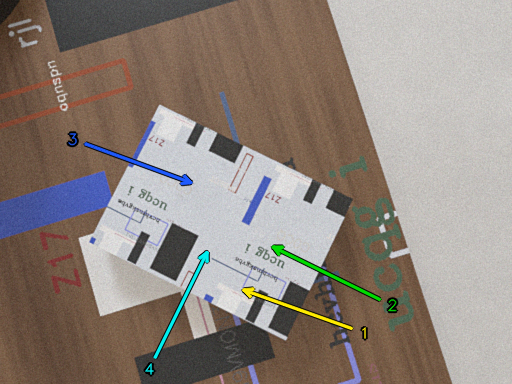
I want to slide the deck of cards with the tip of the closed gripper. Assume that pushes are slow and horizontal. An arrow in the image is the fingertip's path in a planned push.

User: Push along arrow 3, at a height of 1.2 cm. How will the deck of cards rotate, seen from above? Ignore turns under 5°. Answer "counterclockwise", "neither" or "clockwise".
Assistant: clockwise
